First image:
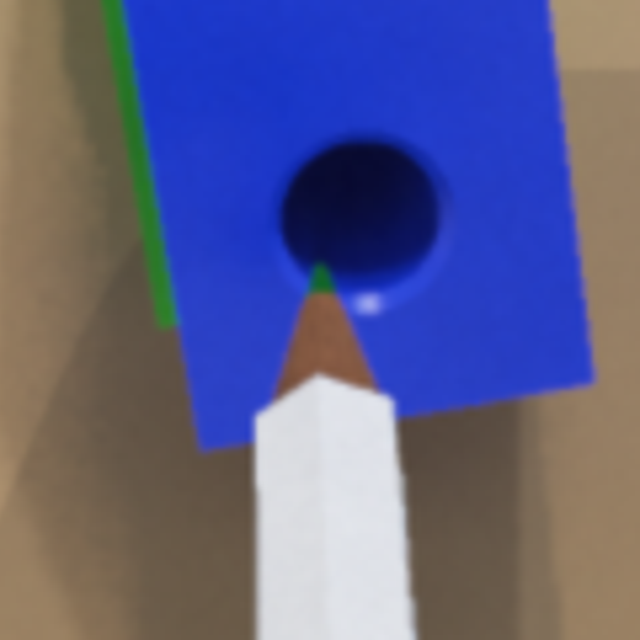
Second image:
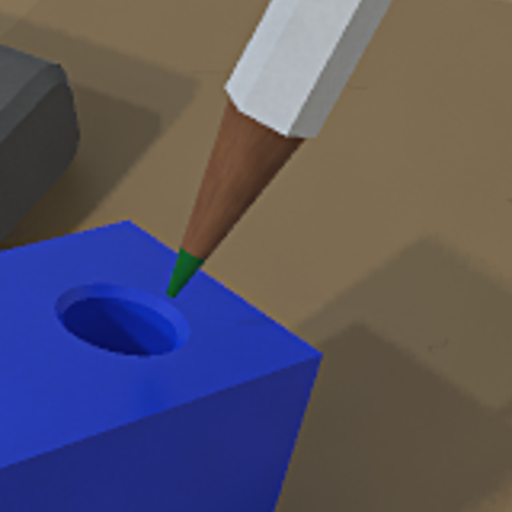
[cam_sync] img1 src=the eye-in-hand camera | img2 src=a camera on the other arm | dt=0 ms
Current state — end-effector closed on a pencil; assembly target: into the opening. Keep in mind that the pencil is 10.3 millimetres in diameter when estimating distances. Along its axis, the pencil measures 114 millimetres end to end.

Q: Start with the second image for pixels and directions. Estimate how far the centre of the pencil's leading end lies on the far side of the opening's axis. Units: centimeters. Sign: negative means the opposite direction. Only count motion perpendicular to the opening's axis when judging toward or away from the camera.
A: -0.11
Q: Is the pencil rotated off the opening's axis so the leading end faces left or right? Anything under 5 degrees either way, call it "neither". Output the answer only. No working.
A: left
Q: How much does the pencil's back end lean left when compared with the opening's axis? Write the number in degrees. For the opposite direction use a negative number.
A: -12
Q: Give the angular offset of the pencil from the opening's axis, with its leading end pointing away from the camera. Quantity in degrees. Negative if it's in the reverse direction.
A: -7
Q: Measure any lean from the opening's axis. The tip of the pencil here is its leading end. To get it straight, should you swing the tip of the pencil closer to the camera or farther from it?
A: farther
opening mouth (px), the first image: (361, 222)
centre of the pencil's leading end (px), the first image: (320, 271)
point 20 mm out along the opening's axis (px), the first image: (392, 305)
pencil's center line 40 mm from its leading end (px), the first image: (336, 602)
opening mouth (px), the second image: (123, 319)
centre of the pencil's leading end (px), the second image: (170, 295)
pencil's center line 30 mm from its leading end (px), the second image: (307, 44)
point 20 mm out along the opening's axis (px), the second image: (169, 148)
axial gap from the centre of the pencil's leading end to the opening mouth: 0.46 cm
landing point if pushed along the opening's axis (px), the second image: (160, 333)
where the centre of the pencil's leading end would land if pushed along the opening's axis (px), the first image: (314, 252)
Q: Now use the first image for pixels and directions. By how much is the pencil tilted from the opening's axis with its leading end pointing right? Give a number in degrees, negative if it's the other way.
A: +8
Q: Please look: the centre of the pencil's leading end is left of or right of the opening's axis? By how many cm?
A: left, 0.40 cm
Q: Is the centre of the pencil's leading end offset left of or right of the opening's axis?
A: left
